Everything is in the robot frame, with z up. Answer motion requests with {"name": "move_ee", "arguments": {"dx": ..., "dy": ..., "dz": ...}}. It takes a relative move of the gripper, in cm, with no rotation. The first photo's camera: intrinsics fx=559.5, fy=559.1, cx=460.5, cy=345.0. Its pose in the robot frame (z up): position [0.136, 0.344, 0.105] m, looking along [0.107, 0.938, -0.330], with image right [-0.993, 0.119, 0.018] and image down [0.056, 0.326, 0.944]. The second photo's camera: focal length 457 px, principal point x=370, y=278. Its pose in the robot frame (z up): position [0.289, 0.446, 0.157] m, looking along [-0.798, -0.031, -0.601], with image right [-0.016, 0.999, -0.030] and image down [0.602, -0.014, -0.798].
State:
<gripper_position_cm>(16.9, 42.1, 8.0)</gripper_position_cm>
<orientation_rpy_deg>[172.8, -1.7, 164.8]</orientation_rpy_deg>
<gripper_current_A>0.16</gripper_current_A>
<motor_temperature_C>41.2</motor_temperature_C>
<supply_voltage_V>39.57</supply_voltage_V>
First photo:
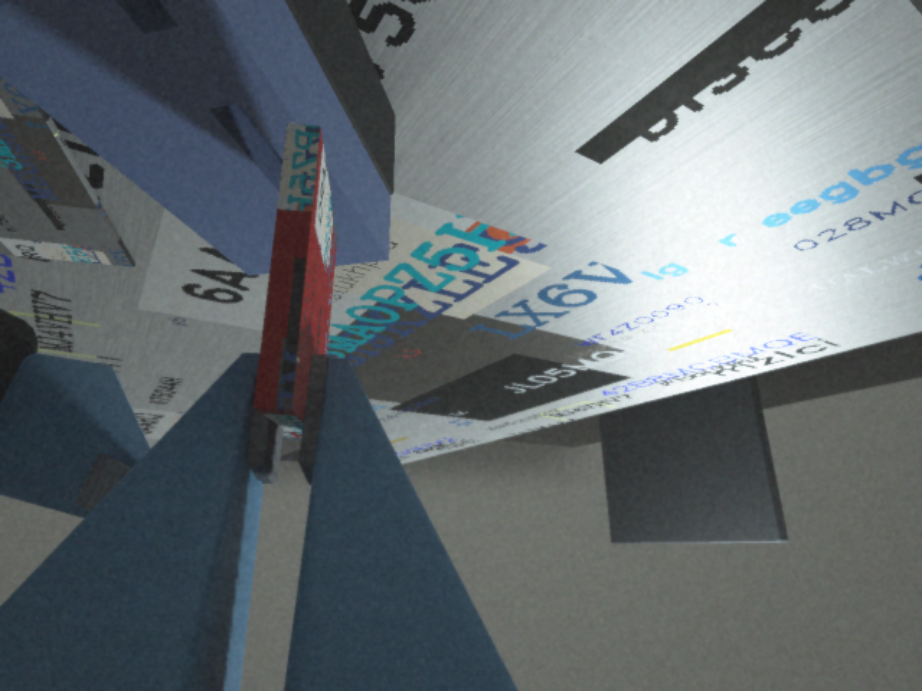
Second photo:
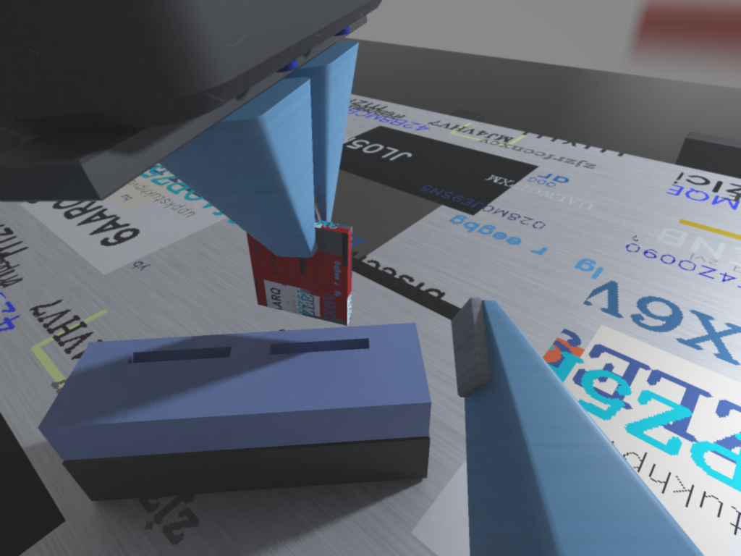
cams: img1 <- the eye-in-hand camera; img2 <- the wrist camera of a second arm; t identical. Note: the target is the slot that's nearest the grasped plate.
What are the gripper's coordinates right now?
(16.9, 42.1, 8.0)

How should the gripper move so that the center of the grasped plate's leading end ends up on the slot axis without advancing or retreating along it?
{"name": "move_ee", "arguments": {"dx": 1.0, "dy": 0.6, "dz": 0.0}}

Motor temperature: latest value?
41.2 C

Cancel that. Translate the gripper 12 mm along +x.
{"name": "move_ee", "arguments": {"dx": 1.2, "dy": 0.0, "dz": 0.0}}
